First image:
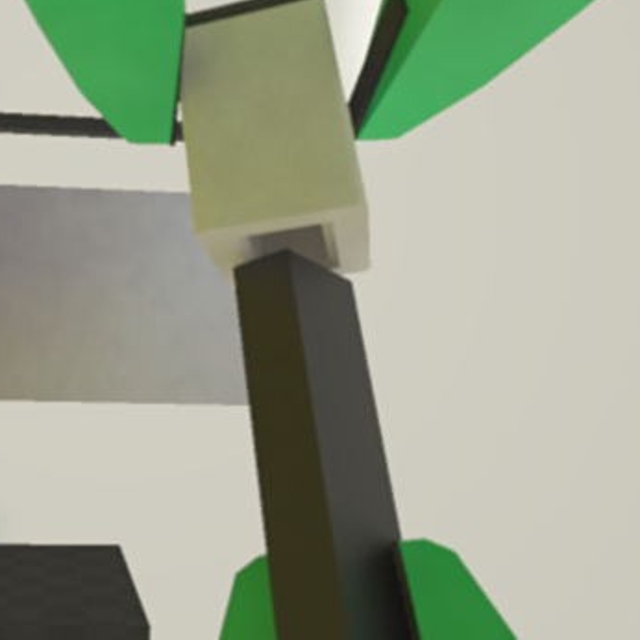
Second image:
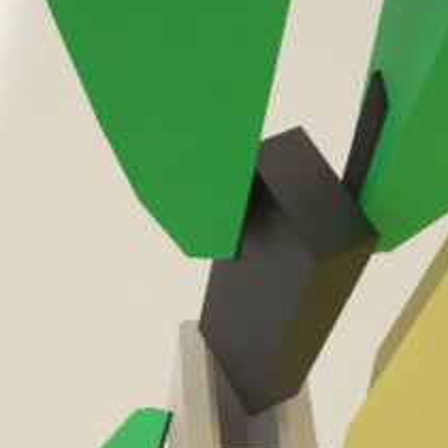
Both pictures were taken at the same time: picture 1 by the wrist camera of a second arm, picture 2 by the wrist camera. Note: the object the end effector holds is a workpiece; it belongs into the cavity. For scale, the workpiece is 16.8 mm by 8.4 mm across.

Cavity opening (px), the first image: [290, 253]
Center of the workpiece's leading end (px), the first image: [293, 272]
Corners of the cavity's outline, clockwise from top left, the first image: [245, 239], [322, 226], [330, 266], [264, 276]
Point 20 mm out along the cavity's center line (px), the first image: [316, 413]
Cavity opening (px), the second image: [246, 396]
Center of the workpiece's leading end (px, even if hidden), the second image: [246, 362]
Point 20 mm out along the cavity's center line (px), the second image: [267, 329]
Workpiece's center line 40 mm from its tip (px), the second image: [297, 219]
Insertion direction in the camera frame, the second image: [-0.02, 0.53, 0.85]
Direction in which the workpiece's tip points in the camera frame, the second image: [-0.03, 0.45, 0.89]
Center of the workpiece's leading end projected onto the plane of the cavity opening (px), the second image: [245, 365]
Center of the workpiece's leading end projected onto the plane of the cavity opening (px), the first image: [292, 265]
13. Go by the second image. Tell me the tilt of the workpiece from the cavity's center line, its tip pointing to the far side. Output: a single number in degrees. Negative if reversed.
4
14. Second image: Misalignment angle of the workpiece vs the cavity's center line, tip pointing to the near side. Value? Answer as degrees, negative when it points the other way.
-4
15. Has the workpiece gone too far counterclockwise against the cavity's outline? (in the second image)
Yes
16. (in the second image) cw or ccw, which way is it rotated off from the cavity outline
ccw
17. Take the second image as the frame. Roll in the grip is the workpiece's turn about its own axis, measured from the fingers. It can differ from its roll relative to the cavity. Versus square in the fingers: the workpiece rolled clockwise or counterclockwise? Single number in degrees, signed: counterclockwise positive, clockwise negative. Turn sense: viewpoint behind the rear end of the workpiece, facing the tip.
25
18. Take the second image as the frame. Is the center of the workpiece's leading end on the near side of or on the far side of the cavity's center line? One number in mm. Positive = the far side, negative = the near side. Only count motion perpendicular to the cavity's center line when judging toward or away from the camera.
5.3
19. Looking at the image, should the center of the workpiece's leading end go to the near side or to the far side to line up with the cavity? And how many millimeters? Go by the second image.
Near side, 5.3 mm
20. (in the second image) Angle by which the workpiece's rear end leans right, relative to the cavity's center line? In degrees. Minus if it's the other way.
2
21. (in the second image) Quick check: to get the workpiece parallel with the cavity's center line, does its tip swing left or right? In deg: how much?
Right, 2°
